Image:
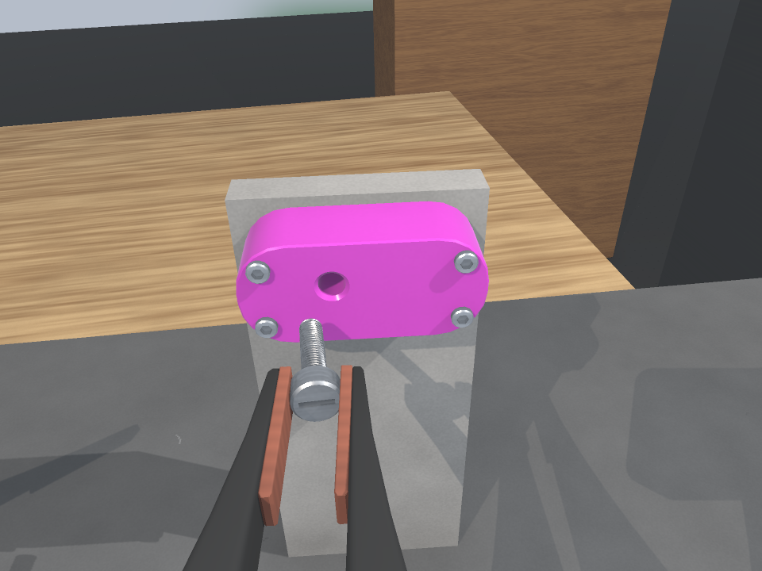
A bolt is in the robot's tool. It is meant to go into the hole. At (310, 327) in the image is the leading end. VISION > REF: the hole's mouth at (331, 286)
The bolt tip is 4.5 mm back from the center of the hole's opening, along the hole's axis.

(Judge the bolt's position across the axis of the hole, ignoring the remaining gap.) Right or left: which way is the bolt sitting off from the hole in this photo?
left

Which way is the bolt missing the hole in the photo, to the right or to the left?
It's missing it to the left.

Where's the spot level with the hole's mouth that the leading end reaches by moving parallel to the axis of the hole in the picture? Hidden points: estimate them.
(311, 314)

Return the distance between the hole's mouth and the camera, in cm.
13.2 cm

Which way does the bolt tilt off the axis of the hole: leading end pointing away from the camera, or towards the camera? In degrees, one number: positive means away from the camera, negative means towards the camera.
+5

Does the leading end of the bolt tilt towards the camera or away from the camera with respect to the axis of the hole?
Away

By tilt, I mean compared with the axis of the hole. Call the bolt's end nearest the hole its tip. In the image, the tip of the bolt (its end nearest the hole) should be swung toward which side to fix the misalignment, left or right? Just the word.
right

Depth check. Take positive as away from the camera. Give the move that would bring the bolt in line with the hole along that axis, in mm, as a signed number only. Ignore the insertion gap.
-8

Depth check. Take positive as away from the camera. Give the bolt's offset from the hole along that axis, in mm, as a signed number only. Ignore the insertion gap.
+8

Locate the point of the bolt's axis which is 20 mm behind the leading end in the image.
(315, 387)

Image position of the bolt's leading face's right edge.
(322, 327)

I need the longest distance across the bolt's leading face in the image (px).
23 px

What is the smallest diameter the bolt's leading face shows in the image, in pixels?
19 px
